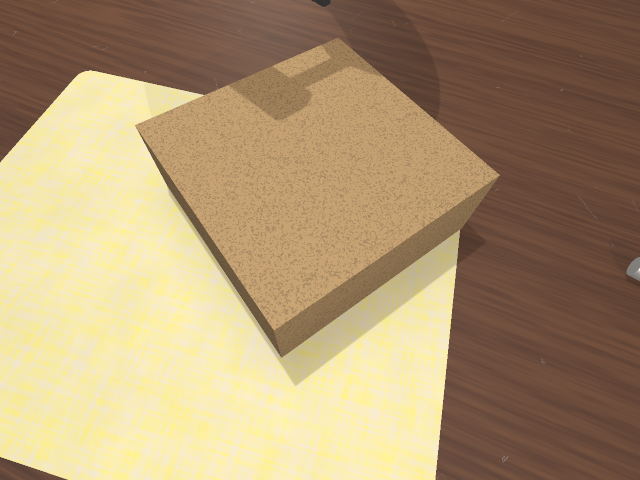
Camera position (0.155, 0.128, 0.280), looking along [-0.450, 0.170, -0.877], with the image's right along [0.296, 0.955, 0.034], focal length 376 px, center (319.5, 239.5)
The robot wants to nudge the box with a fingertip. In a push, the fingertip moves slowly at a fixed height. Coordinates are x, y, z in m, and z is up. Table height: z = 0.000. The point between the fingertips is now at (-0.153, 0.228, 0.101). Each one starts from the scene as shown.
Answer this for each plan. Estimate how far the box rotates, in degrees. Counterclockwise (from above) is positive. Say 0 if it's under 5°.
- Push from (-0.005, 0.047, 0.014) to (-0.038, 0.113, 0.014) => -7
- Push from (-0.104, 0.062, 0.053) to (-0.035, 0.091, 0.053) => 19
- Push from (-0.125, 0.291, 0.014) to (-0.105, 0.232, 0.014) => 9
